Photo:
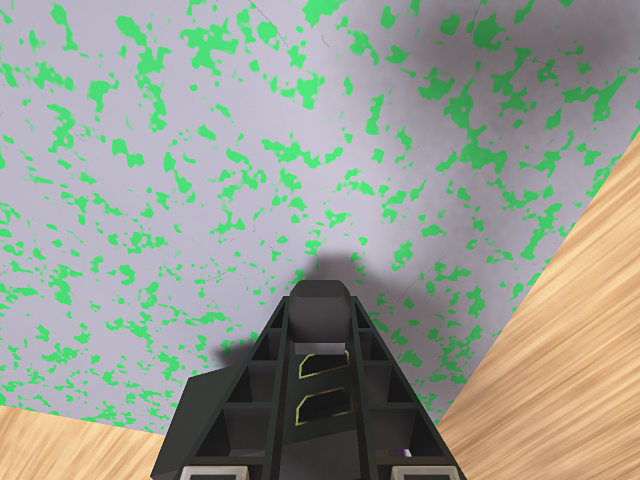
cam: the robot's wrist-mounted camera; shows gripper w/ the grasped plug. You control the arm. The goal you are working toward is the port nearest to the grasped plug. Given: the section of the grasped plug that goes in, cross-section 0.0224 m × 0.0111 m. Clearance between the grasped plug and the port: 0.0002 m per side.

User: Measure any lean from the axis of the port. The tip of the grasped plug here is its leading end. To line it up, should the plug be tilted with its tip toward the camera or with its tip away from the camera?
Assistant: Tilt it 9° with its tip toward the camera.
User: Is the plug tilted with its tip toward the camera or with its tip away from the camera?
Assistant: It's tilted 9° with its tip away from the camera.
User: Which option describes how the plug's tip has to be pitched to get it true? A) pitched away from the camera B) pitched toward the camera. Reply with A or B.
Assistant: B
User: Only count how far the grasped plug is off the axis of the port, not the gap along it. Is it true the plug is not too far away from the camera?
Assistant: No
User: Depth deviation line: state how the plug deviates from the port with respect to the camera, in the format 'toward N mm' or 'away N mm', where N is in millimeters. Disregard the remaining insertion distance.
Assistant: away 2 mm
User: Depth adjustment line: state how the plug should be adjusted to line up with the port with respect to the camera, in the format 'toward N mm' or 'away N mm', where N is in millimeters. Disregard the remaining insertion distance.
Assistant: toward 2 mm
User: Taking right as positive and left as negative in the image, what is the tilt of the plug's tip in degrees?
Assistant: -19°
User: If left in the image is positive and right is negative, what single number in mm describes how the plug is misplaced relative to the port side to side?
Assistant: -2 mm
